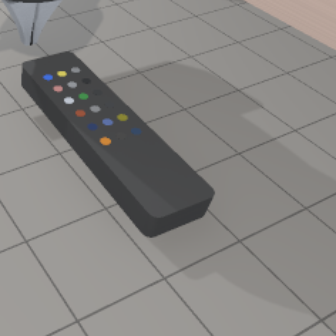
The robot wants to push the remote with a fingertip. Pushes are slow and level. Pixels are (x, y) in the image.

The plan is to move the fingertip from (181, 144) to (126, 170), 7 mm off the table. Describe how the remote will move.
It slides, and turns clockwise by about 25° (seen from above).
